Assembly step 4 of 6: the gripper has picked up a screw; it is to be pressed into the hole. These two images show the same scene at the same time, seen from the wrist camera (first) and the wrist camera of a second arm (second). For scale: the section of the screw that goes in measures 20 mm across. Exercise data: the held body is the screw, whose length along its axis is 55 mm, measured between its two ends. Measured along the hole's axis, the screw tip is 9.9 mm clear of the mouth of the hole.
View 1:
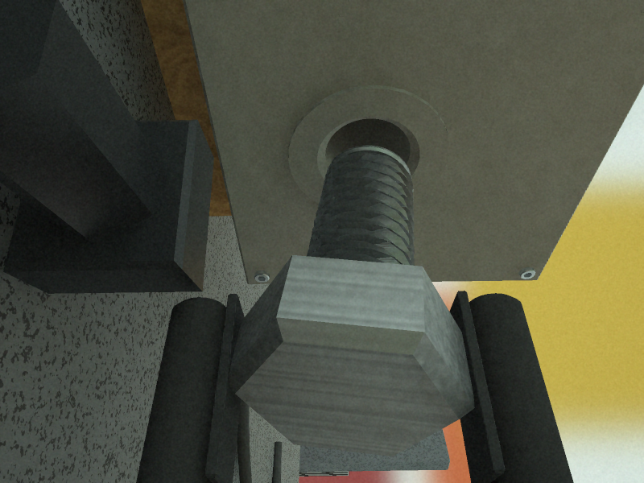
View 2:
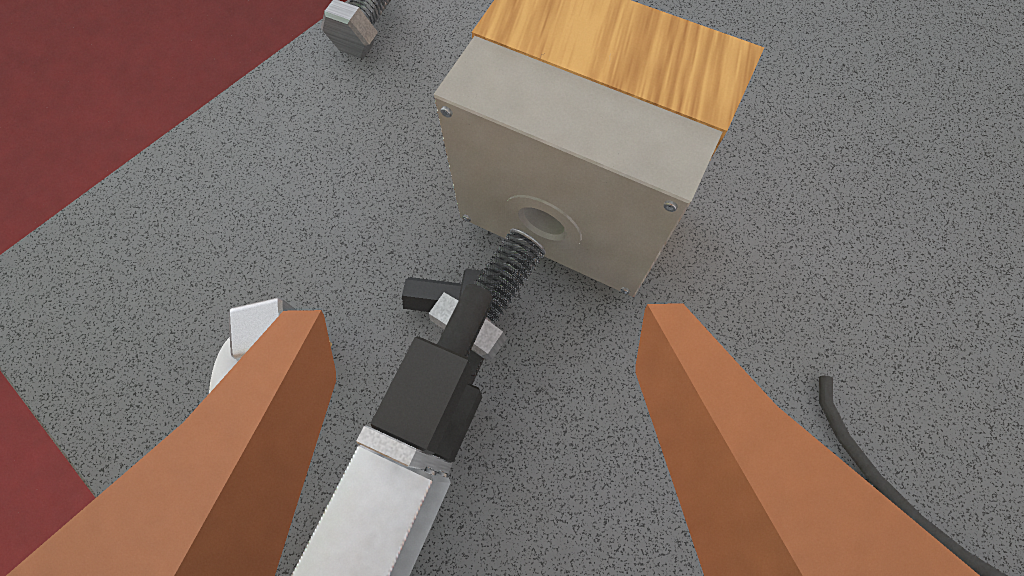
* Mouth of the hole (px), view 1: (368, 159)
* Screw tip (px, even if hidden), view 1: (368, 181)
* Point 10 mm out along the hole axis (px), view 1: (371, 188)
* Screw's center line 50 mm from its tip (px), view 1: (347, 375)
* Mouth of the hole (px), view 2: (542, 224)
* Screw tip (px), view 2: (528, 240)
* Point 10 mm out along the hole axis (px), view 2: (532, 241)
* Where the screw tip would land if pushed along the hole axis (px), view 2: (538, 223)
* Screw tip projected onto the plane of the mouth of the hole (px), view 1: (365, 153)
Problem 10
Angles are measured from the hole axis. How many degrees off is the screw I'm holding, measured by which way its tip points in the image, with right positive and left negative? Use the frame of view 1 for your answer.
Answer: 7°
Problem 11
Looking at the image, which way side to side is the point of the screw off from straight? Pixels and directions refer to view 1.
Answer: Right
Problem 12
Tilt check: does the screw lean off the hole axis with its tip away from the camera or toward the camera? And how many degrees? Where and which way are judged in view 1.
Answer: Away, 8 degrees
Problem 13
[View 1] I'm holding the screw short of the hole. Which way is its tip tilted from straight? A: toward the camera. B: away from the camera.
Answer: B
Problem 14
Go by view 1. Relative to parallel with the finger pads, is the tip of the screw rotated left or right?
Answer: Right
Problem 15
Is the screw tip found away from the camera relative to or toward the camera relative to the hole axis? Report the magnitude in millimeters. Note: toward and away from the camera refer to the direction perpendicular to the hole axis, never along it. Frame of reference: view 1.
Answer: Toward, 2.0 mm
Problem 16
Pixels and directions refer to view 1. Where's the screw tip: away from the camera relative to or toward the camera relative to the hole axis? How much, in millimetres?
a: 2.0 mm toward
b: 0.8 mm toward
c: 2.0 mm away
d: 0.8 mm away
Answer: a
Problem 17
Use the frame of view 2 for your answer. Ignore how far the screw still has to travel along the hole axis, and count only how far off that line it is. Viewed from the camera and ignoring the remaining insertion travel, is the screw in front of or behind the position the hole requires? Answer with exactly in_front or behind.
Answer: behind
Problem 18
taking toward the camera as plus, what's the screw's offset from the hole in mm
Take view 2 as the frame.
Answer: -1.1 mm
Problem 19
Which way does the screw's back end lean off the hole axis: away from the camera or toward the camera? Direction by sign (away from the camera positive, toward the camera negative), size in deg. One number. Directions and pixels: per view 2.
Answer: 9
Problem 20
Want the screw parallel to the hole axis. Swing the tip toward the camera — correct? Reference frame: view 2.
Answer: No
